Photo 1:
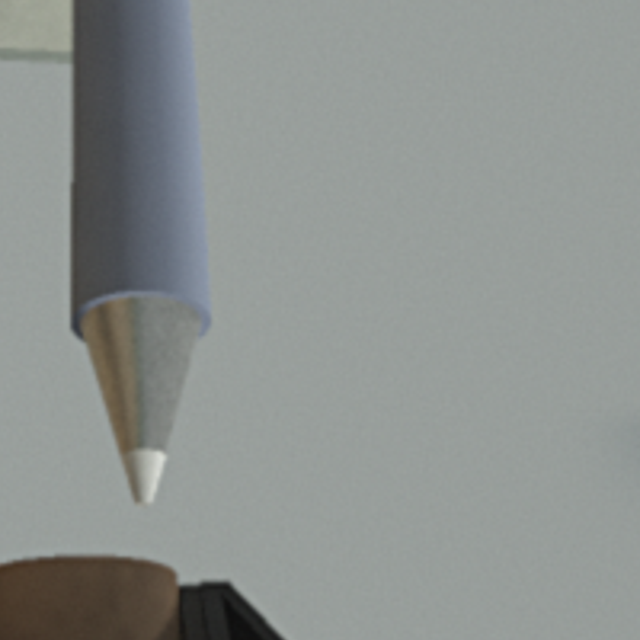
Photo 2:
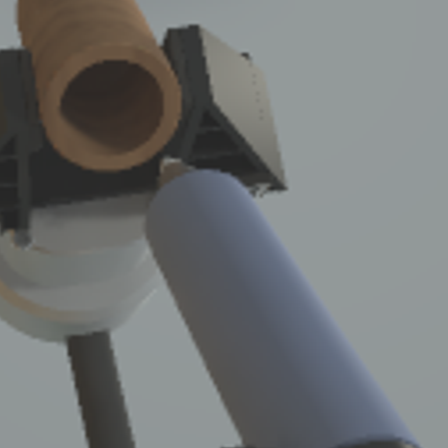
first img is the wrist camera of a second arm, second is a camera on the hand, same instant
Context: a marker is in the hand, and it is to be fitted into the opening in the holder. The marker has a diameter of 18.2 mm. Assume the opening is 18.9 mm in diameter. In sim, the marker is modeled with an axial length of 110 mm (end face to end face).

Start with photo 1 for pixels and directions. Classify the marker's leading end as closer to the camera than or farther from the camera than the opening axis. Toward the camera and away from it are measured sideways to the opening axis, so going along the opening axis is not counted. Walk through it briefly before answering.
Photo 1: leading end at (143, 504), opening at (77, 577)
Photo 2: leading end at (166, 162), opening at (112, 108)
Let g be the gap along the axis, d the offset away from photo 1's camera, and s the offset to the right in photo 1
s ≈ 8.3 mm
In photo 1 it looks 8.6 mm out along the axis: 0.98 g - 0.21 d + 0.01 s = 8.6
In photo 2 it looks 12.3 mm out along the axis: 0.43 g - 0.87 d + 0.26 s = 12.3
Solving: g = 6.9 mm, d = -8.2 mm
Answer: closer
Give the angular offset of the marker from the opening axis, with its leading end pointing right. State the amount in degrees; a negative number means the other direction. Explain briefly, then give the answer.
Leading end at (143, 504)
50 mm back along its center line: (136, 158)
If it were straight, that would be at (127, 150)
The difference has a component of 9.4 px right
At about 7.18 px/mm, that's 9.4 / 7.18 = 1.3 mm
Its rear end leans asin(1.3 / 50) = 1° that way, so its leading end points left
Answer: -1
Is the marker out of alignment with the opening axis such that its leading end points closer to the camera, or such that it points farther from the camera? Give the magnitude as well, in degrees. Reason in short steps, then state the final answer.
Leading end at (143, 504)
50 mm back along its center line: (136, 158)
If it were straight, that would be at (127, 150)
The difference has a component of 8.0 px farther from the camera
At about 3.83 px/mm, that's 8.0 / 3.83 = 2.1 mm
Its rear end leans asin(2.1 / 50) = 2° that way, so its leading end points closer to the camera
Answer: 2° closer
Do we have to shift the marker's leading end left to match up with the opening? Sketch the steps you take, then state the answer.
Leading end at (143, 504), opening at (77, 577)
Gap along the axis ≈ 6.9 mm
Pushed straight in, it lands at (144, 560)
Its miss has a component of 67.8 px right
Scale that way ≈ 8.22 px/mm
Offset = 67.8 / 8.22 = 8.2 mm
Answer: yes
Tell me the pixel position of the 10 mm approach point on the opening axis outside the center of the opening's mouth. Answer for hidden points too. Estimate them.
(76, 501)
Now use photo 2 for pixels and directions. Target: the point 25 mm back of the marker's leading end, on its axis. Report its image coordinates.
(201, 223)
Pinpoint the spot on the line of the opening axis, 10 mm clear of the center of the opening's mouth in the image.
(121, 131)
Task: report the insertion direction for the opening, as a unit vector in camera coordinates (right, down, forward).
[-0.26, -0.34, 0.91]
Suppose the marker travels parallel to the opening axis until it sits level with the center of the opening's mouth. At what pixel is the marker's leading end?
(159, 145)
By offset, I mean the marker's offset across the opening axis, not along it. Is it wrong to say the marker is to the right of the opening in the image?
No
